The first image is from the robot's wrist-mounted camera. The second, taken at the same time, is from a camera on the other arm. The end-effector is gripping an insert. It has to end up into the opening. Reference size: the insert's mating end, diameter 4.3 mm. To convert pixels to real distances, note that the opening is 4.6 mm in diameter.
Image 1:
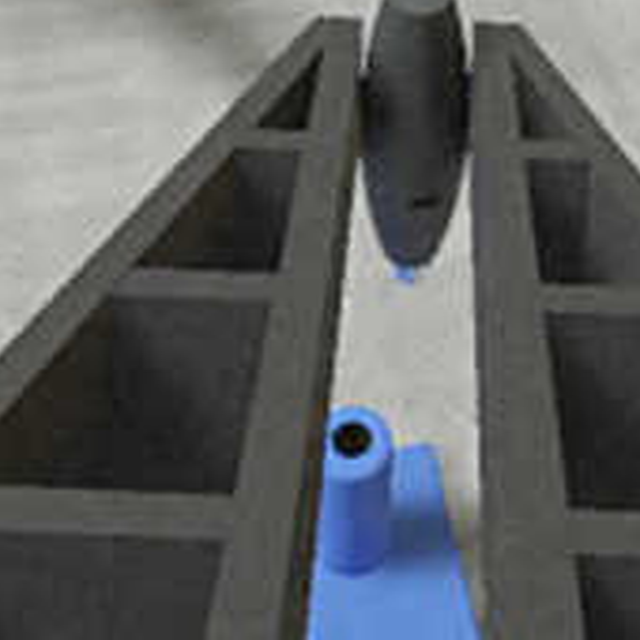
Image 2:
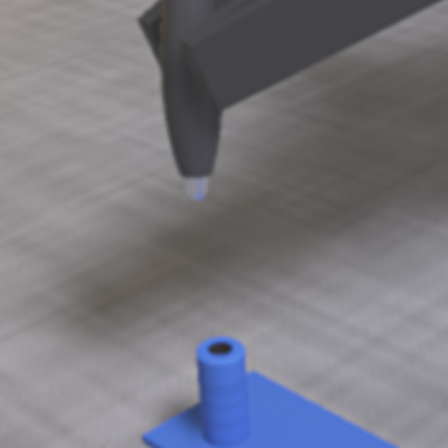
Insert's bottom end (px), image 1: [409, 275]
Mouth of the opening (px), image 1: [351, 439]
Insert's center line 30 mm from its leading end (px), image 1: [417, 52]
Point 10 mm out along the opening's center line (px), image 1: [350, 379]
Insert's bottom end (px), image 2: [197, 197]
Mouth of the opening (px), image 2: [220, 348]
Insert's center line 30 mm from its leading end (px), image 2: [189, 22]
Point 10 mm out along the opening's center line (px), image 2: [216, 299]
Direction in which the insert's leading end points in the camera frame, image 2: [0.04, 0.89, 0.45]
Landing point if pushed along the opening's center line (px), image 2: [206, 332]
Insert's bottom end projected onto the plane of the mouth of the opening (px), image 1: [407, 446]
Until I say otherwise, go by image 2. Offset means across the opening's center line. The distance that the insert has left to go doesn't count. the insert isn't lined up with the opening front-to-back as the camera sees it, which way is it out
back, away from the camera
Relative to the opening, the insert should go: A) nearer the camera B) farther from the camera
A
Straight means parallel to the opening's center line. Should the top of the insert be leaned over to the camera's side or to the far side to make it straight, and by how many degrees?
To the camera's side, 2 degrees.
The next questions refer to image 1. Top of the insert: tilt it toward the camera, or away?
Away
